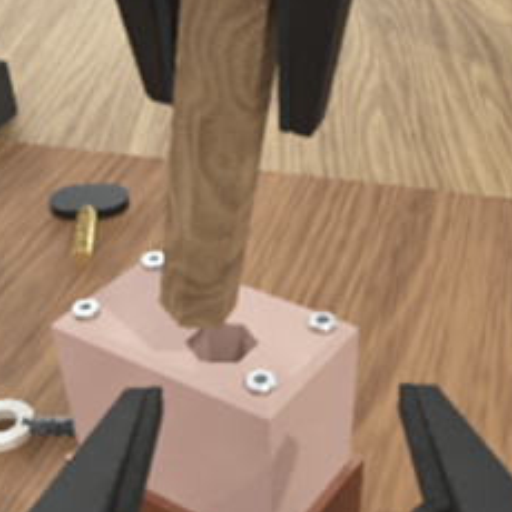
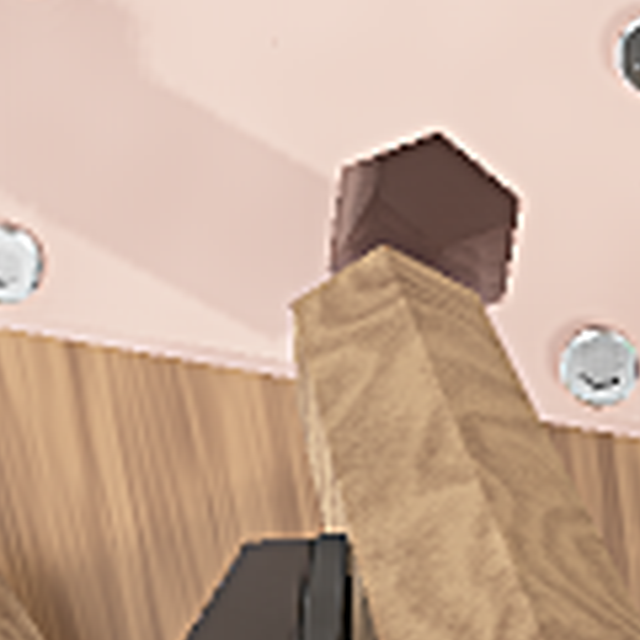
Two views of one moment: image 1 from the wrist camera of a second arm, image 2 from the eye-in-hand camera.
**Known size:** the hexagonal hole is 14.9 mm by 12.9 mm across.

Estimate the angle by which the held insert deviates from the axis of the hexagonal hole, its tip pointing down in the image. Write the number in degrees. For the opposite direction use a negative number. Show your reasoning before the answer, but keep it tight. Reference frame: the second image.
Tip at (385, 346)
30 mm back along its center line: (441, 504)
If it were straight, that would be at (328, 478)
The difference has a component of 28.2 px down in the image
At about 16.92 px/mm, that's 28.2 / 16.92 = 1.7 mm
Its back end leans asin(1.7 / 30) = 3° that way, so its tip points up in the image
Answer: -3
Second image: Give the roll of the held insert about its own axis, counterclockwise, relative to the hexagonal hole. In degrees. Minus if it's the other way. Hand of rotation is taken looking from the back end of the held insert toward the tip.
10
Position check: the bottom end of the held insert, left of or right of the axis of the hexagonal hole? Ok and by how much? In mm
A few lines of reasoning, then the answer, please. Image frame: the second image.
Tip at (385, 346), hexagonal hole at (423, 234)
Gap along the axis ≈ 11.5 mm
Pushed straight in, it lands at (402, 307)
Its miss has a component of 22.2 px left
Scale that way ≈ 13.86 px/mm
Offset = 22.2 / 13.86 = 1.6 mm
Answer: 1.6 mm left
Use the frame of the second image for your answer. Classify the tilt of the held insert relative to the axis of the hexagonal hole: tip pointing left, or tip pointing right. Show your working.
Tip at (385, 346)
30 mm back along its center line: (441, 504)
If it were straight, that would be at (328, 478)
The difference has a component of 111.3 px right
At about 17.64 px/mm, that's 111.3 / 17.64 = 6.3 mm
Its back end leans asin(6.3 / 30) = 12° that way, so its tip points left
Answer: left
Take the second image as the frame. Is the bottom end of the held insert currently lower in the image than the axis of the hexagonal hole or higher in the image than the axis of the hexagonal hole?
lower
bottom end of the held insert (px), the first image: (198, 306)
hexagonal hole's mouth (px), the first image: (222, 342)
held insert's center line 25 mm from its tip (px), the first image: (211, 193)
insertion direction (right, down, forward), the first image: [0.01, 0.74, 0.67]
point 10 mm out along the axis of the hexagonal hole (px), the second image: (410, 264)
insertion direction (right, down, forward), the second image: [0.07, -0.36, 0.93]
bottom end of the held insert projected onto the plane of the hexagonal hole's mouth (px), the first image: (202, 355)
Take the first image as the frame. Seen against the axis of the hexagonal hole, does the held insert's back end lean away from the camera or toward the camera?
toward
